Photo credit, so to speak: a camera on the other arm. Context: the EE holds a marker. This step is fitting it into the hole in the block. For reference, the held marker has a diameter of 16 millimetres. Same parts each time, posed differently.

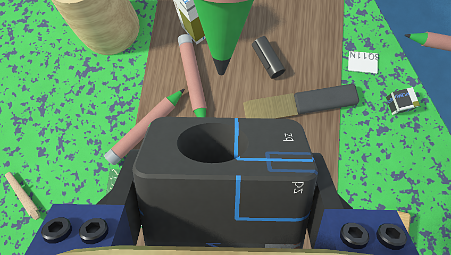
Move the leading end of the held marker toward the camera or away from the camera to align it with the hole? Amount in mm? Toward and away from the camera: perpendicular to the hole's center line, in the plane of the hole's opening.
away, 1.4 mm
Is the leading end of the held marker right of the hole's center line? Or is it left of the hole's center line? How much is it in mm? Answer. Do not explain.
right, 2.1 mm
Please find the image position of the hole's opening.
[212, 141]
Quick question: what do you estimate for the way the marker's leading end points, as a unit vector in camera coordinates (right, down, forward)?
[-0.03, 0.68, 0.73]

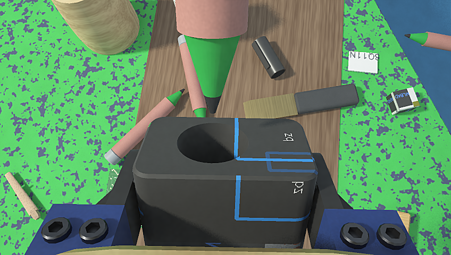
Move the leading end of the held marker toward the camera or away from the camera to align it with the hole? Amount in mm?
0.0 mm
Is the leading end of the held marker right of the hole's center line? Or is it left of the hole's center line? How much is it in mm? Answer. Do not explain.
0.0 mm
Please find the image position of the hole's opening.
[212, 141]
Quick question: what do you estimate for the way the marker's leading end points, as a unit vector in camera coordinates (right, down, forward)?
[-0.01, 0.85, 0.52]

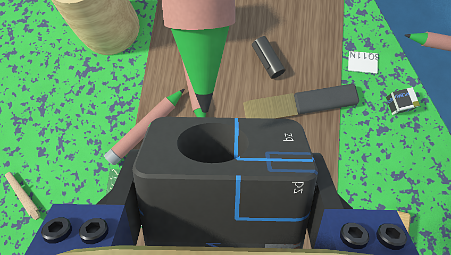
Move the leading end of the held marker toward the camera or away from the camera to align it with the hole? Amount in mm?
away, 1.9 mm
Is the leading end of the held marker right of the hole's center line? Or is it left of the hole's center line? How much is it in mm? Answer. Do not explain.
left, 1.9 mm
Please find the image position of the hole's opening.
[212, 141]
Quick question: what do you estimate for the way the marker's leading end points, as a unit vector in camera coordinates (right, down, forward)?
[0.03, 0.89, 0.45]

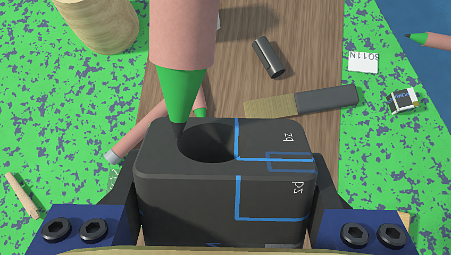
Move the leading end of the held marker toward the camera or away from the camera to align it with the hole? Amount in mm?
toward, 2.5 mm
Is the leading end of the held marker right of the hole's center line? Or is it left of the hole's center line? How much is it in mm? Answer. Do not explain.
left, 9.7 mm
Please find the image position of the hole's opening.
[212, 141]
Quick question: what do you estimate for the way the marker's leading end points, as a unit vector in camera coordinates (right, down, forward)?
[-0.11, 0.89, 0.44]

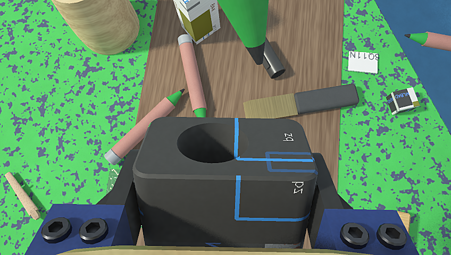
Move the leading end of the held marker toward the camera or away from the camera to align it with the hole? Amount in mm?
away, 2.4 mm
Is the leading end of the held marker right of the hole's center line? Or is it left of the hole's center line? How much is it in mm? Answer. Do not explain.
right, 11.1 mm
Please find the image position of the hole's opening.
[212, 141]
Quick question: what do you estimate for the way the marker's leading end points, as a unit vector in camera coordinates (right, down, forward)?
[0.26, 0.74, 0.62]

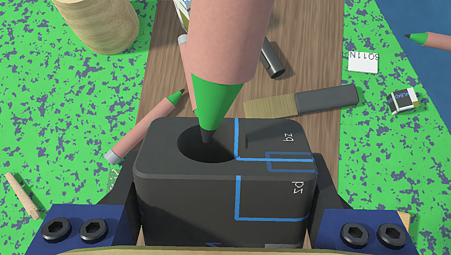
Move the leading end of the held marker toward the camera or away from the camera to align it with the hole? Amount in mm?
away, 4.1 mm
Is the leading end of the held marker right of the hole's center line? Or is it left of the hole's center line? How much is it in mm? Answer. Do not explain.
left, 1.9 mm
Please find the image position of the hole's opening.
[212, 141]
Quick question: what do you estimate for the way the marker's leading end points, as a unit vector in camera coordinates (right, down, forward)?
[-0.18, 0.79, 0.59]
